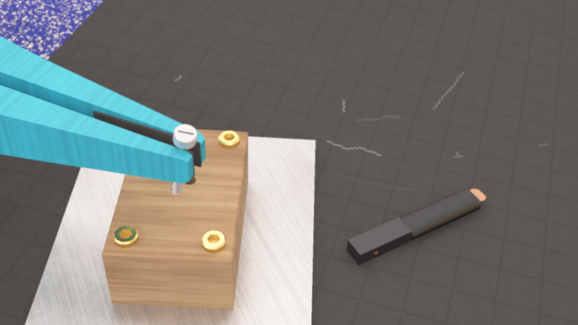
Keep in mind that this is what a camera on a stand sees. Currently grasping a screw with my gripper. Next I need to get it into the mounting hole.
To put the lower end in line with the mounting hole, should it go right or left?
right
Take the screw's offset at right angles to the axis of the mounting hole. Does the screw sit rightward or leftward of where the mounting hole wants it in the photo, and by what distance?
Leftward, 4.0 mm
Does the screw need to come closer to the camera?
No.
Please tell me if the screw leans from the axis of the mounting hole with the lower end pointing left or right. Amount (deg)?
left, 9°
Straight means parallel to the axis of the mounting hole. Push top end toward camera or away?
away
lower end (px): [176, 189]
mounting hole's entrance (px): [190, 180]
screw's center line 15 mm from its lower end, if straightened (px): [172, 148]
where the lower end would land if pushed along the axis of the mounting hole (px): [179, 220]
